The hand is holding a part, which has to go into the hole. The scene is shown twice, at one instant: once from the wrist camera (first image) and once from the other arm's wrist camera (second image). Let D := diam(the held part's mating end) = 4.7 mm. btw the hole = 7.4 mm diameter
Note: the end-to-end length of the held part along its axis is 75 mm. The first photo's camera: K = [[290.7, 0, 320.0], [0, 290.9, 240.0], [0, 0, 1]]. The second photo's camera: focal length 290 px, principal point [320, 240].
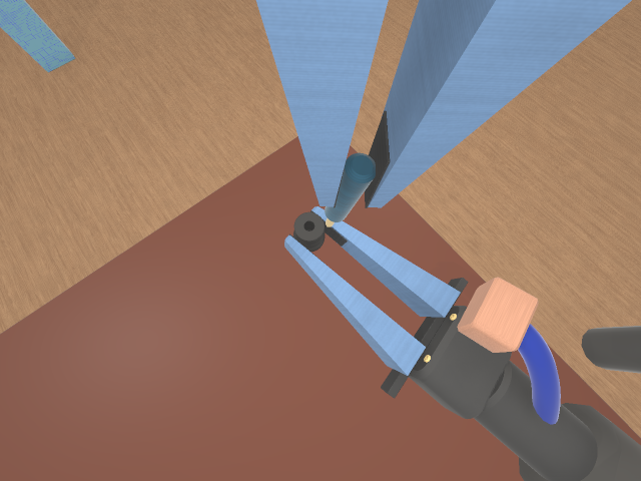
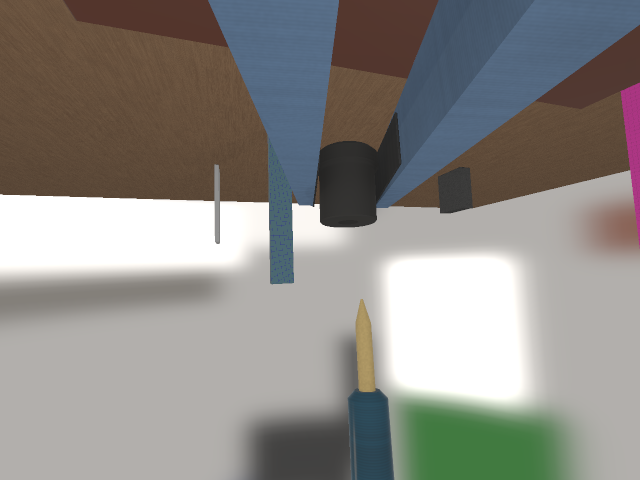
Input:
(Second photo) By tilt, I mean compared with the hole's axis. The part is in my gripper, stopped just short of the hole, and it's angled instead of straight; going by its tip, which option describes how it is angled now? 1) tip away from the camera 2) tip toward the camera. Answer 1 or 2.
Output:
1
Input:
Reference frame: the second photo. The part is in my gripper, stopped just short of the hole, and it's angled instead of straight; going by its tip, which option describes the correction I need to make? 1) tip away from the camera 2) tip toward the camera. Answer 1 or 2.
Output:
2
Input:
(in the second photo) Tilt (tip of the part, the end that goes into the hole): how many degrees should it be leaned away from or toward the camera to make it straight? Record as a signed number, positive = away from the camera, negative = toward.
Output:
-6.3°
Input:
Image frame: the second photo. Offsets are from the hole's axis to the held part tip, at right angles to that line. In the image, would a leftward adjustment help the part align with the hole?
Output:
Yes
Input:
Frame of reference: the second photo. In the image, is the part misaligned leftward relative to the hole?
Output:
No
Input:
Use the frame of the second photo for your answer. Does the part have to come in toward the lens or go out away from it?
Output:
out
